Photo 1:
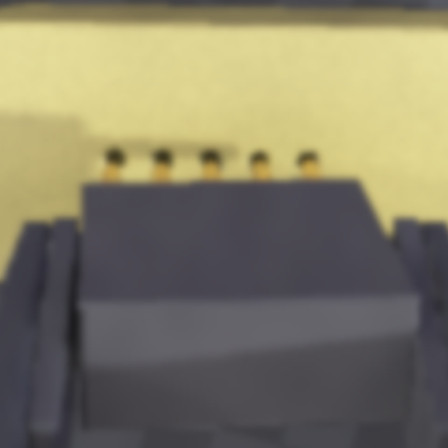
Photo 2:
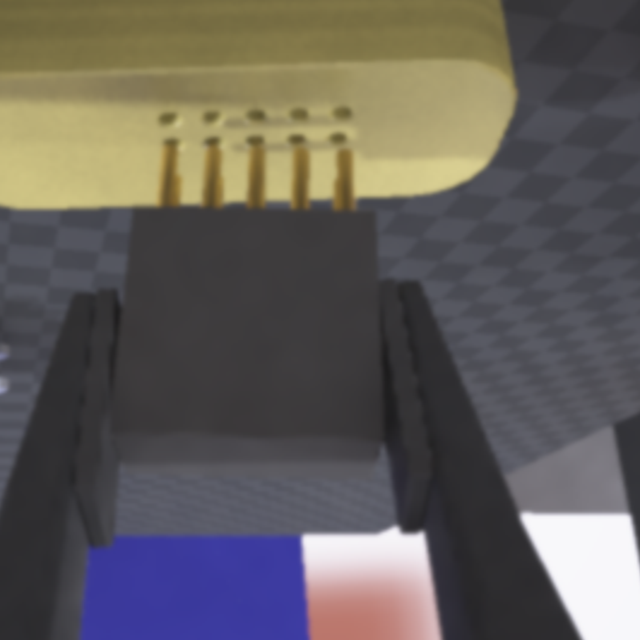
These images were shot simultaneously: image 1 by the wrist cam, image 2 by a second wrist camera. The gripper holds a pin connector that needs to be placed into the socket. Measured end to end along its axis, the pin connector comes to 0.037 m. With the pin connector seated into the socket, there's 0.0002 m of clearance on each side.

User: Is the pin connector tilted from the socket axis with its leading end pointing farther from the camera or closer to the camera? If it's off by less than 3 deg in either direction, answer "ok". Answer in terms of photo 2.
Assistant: farther
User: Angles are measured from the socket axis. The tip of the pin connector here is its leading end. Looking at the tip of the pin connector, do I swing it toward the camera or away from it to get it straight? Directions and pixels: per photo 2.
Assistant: Toward
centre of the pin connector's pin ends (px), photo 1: [210, 195]
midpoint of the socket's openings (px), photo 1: [210, 184]
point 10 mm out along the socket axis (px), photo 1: [210, 207]
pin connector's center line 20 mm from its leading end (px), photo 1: [228, 274]
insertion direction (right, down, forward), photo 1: [0.01, -0.26, 0.97]
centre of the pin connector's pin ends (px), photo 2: [257, 166]
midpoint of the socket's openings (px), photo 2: [255, 130]
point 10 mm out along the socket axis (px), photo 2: [259, 202]
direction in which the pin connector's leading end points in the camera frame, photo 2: [0.02, -0.89, 0.45]
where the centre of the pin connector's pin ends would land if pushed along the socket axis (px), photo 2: [255, 130]
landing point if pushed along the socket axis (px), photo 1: [210, 184]
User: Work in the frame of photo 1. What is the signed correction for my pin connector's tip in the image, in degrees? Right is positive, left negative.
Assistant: 4°
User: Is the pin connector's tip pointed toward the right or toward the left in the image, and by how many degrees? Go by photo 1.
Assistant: Toward the left, 4°
